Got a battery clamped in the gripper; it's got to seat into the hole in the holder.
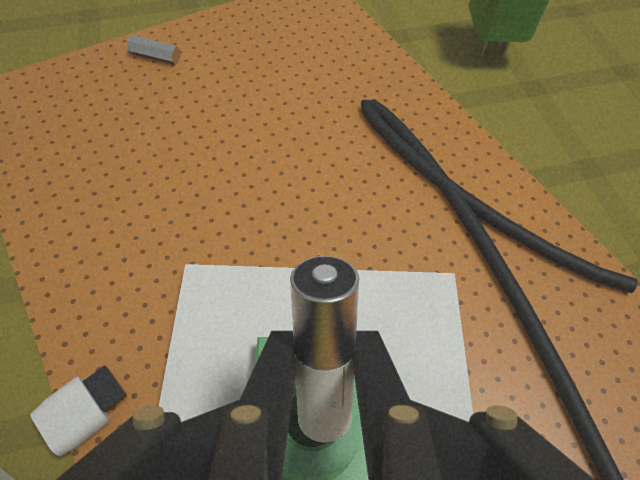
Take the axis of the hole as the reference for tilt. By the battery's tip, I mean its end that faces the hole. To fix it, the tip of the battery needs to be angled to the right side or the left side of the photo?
It needs to be angled to the left side.
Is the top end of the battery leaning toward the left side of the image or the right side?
Left side
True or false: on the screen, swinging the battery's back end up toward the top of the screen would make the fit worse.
True
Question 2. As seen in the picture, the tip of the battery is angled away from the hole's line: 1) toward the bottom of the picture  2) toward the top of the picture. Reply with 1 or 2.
1
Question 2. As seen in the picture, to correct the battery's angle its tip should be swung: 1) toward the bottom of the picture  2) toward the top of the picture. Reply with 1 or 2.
2
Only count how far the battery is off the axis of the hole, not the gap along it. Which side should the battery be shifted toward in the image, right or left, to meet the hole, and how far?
Left, 3.3 mm
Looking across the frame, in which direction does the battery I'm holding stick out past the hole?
To the right.
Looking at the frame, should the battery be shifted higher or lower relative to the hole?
Higher
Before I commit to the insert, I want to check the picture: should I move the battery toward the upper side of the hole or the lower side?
Move it toward the upper side in the picture.
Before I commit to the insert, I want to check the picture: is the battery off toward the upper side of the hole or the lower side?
It's off toward the lower side in the picture.
